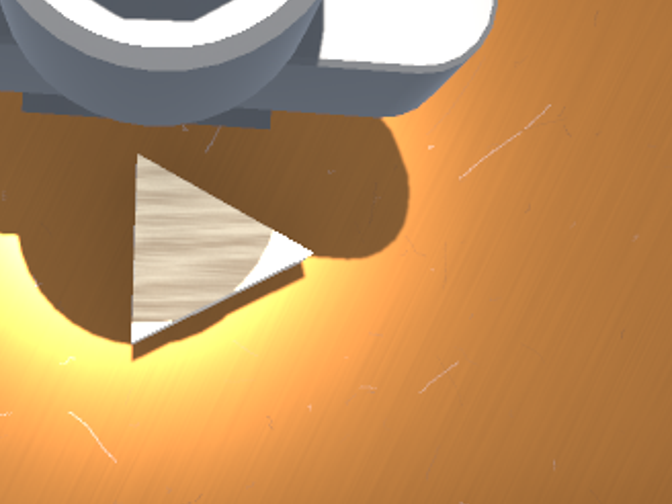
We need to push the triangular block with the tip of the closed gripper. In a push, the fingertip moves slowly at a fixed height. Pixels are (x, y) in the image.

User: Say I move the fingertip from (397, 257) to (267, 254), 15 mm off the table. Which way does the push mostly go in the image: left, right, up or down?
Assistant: left

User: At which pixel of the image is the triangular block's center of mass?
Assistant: (192, 253)

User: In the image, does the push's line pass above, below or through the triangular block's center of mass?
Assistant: Through it

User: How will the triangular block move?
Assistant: It slides along with almost no turn.
